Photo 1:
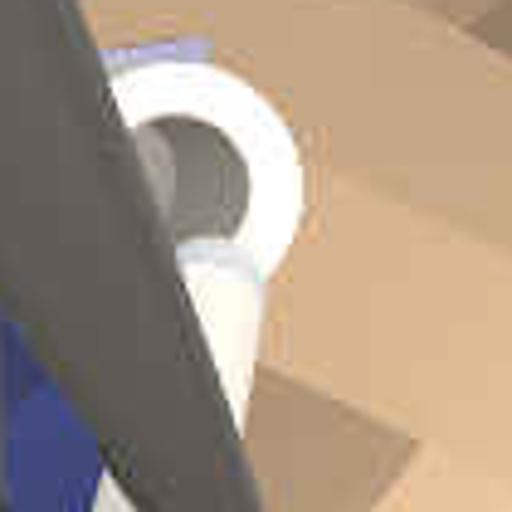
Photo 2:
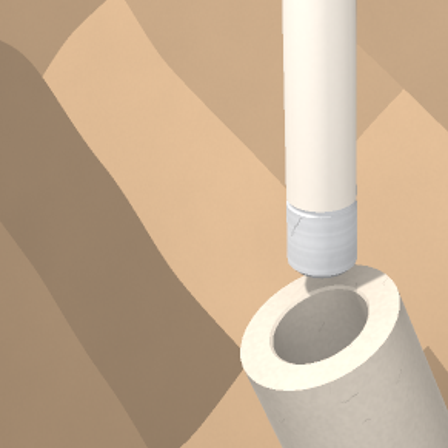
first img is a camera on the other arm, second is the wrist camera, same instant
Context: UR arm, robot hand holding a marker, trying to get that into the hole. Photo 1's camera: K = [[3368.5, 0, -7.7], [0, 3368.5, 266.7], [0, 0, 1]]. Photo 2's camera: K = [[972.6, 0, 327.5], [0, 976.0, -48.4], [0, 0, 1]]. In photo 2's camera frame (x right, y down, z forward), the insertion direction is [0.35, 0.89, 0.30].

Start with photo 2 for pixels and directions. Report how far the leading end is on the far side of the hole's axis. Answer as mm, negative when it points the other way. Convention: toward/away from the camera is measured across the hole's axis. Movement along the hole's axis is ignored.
9.2
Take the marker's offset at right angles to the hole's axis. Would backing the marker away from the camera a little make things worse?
Yes
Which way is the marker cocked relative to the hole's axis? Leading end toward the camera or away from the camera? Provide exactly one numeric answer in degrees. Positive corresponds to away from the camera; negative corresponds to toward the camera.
-1
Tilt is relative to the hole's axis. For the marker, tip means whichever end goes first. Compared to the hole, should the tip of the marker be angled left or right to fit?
Right.
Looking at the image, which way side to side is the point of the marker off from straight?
Left
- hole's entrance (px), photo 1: [176, 190]
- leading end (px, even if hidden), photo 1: [211, 286]
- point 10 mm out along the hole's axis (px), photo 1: [194, 194]
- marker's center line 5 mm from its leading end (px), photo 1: [207, 302]
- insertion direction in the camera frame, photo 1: [-0.13, -0.06, 0.99]
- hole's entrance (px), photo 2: [319, 323]
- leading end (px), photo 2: [322, 263]
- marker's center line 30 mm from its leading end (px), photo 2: [320, 86]
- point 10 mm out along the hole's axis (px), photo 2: [296, 271]
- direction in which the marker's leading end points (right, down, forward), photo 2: [0.01, 0.98, 0.21]
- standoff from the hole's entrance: 3.1 mm
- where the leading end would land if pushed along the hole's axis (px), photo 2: [329, 278]
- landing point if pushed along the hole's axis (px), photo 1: [205, 284]
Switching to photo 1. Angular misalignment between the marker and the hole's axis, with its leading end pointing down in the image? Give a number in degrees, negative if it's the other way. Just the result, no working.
-15
